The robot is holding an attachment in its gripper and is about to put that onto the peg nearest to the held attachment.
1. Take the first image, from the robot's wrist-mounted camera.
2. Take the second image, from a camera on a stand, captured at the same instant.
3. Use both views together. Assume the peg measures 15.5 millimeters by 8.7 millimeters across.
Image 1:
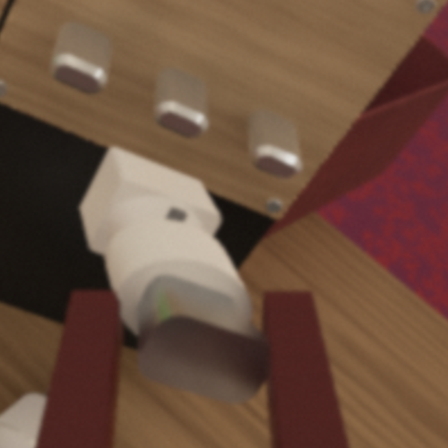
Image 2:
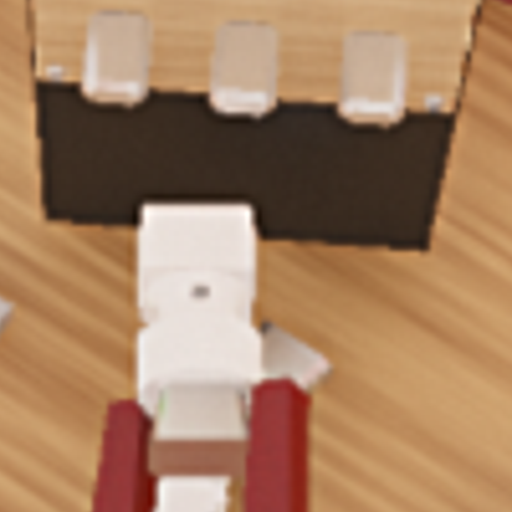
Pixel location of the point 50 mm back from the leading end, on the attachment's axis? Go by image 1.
x=185, y=304

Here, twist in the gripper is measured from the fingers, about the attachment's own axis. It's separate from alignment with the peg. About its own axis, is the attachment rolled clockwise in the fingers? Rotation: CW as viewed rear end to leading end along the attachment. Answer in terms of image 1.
yes

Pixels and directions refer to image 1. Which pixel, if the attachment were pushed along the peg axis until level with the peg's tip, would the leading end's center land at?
x=147, y=121

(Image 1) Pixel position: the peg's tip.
x=180, y=123

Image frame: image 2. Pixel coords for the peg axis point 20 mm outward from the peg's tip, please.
x=235, y=181

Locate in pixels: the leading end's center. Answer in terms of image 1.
x=141, y=195

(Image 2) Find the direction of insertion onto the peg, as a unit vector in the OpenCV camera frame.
[0.08, -0.92, 0.39]

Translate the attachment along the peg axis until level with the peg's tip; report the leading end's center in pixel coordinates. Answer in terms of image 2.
x=206, y=112

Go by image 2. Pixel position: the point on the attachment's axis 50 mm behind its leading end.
x=201, y=395

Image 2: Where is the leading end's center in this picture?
x=195, y=234

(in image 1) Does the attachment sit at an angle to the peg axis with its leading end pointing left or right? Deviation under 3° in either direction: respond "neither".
left

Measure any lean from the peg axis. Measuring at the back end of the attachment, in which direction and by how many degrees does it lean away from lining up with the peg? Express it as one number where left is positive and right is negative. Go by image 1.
-12°

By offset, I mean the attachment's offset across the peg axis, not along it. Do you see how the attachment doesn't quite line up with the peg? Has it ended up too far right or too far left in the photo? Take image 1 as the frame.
It's ended up too far left.

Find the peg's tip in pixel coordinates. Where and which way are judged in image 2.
x=242, y=107

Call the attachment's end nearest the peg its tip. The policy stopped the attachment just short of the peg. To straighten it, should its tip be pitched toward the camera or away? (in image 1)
Its tip should be pitched toward the camera.

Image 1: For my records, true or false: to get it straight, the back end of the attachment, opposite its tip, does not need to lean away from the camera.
False

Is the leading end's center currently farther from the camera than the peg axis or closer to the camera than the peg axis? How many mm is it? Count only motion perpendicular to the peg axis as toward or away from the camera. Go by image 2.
farther, 3.7 mm

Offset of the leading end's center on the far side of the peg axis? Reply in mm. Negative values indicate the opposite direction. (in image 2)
3.7
